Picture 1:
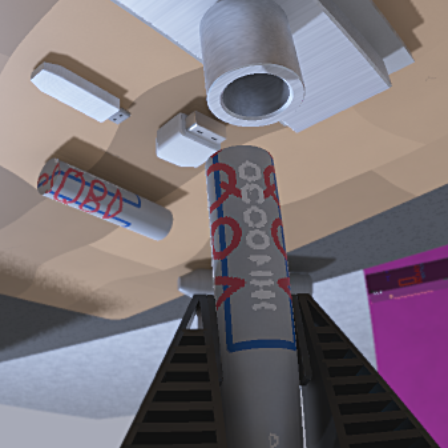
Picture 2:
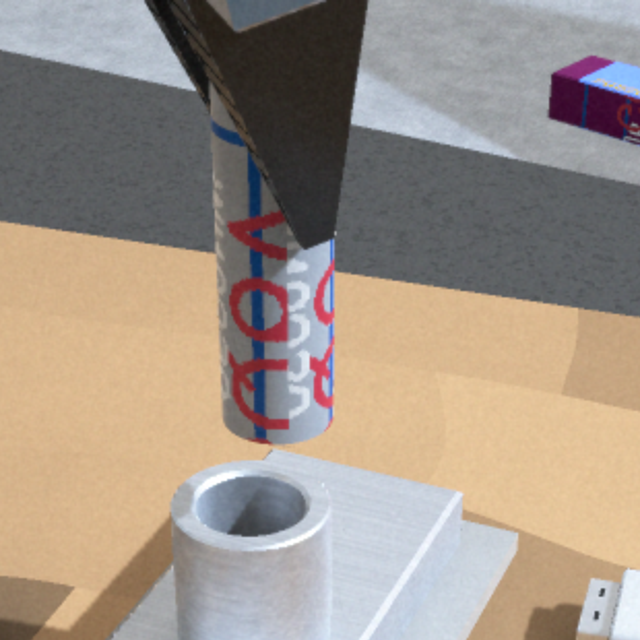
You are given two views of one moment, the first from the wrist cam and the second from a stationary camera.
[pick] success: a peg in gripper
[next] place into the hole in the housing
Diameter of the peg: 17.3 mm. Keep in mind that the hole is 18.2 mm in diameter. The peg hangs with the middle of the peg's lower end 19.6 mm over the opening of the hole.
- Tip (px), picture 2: (278, 415)

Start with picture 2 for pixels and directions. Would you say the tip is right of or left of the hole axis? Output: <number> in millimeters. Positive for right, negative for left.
4.6
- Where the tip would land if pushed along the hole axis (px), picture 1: (231, 103)
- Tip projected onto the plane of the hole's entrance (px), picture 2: (279, 519)
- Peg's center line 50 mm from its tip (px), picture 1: (257, 364)
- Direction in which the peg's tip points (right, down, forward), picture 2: [-0.01, 0.81, 0.58]
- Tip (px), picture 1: (239, 165)
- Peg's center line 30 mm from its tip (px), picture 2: (275, 236)
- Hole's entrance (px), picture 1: (256, 98)
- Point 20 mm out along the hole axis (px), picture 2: (248, 396)
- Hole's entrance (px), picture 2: (250, 502)

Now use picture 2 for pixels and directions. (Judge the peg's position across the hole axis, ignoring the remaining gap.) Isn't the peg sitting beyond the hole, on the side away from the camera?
No
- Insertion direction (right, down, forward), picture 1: [0.00, -0.92, 0.39]
